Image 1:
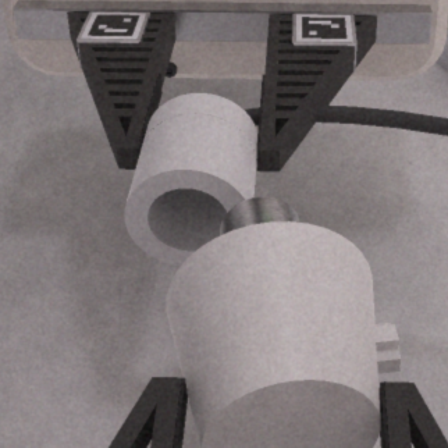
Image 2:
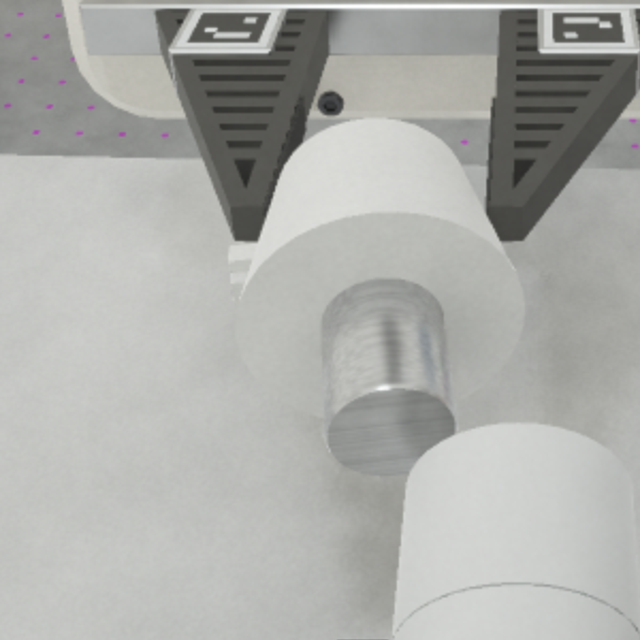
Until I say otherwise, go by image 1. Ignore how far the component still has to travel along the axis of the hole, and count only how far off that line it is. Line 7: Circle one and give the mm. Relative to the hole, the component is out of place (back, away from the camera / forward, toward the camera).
Forward, toward the camera, 6 mm
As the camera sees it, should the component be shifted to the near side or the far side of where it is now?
the far side
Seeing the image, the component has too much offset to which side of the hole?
The right
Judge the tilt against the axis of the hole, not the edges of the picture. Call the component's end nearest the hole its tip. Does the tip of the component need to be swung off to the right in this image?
Yes.
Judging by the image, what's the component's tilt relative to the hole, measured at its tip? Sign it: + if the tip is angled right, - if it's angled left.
-9°
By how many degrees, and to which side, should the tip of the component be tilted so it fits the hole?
9° to the right
